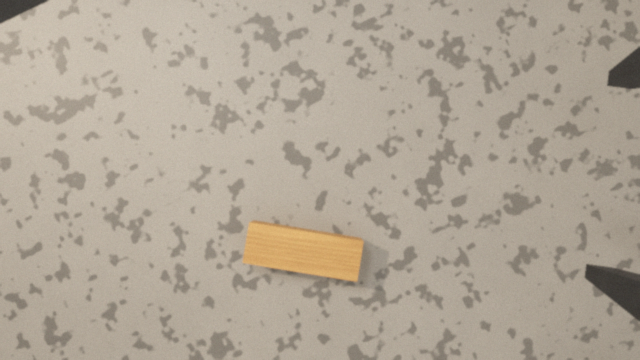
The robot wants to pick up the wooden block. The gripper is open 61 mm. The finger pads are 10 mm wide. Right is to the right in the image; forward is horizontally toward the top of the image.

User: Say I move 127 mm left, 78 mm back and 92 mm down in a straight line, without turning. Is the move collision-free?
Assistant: No
